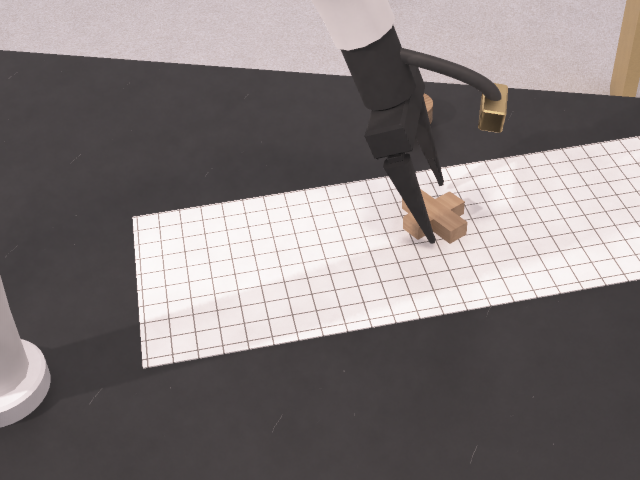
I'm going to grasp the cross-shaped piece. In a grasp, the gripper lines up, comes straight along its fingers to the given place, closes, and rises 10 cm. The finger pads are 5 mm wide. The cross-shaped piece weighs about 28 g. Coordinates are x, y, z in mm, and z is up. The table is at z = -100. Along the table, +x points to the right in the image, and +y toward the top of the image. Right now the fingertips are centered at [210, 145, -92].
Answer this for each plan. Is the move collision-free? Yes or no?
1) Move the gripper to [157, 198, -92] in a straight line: No
